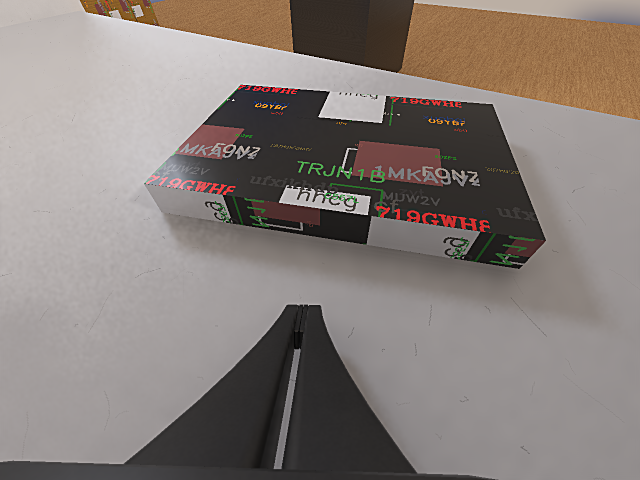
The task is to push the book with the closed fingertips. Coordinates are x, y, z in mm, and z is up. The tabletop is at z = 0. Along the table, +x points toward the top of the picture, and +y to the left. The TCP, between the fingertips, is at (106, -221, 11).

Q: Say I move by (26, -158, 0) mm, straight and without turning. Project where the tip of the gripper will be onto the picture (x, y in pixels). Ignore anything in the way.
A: (621, 261)

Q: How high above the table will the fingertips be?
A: 11 mm

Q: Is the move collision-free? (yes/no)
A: yes

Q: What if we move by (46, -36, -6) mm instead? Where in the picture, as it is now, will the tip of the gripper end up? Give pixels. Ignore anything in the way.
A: (371, 240)

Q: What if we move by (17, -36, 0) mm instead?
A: (379, 278)

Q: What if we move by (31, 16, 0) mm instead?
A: (275, 255)

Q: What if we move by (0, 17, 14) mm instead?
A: (260, 296)
